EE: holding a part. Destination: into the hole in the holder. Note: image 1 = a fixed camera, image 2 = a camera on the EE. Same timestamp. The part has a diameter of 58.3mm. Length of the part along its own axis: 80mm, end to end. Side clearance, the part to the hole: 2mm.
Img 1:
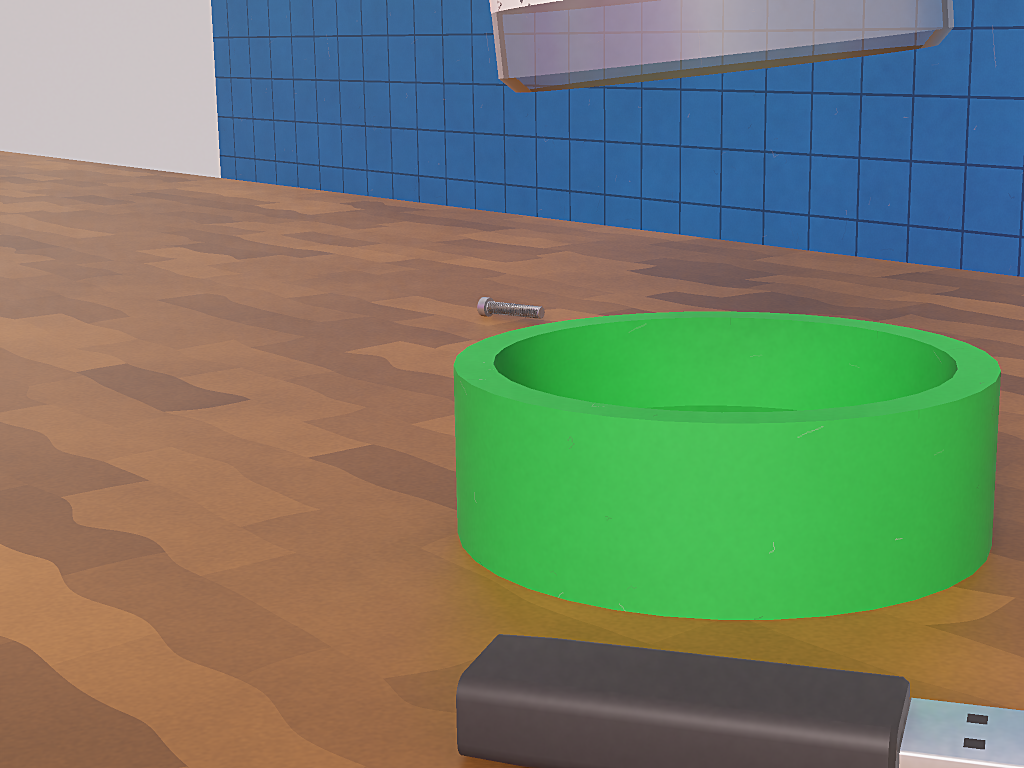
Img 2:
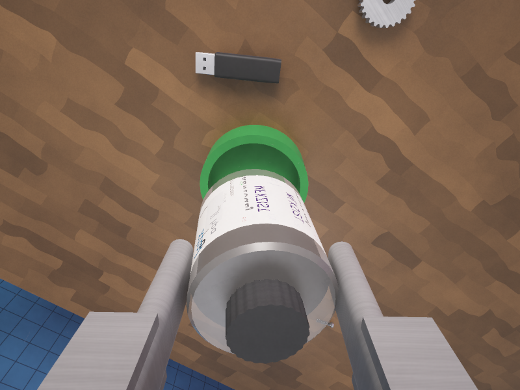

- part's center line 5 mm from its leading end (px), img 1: (719, 29)
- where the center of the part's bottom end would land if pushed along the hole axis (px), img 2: (254, 185)

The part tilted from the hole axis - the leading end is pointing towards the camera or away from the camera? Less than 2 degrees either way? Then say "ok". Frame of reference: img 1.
ok
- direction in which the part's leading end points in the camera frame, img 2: [-0.08, -0.45, 0.89]
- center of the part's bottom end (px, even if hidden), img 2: (252, 215)
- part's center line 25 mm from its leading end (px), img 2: (255, 241)
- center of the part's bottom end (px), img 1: (722, 68)

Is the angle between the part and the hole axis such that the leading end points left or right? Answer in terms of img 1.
right

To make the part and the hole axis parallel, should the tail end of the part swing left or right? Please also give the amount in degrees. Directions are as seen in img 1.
6 degrees right
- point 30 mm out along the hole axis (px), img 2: (252, 210)
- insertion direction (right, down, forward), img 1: [0.02, 0.98, 0.22]

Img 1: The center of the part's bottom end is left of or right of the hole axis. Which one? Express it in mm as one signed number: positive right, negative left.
0
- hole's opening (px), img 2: (254, 187)

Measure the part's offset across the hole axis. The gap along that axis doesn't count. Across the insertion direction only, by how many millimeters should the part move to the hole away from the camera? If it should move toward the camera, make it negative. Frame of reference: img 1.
+2 mm

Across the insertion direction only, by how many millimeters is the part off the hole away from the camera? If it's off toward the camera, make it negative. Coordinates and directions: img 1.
-2 mm
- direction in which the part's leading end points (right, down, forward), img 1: [0.11, 0.97, 0.20]
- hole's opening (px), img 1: (721, 358)
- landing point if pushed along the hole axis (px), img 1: (719, 360)
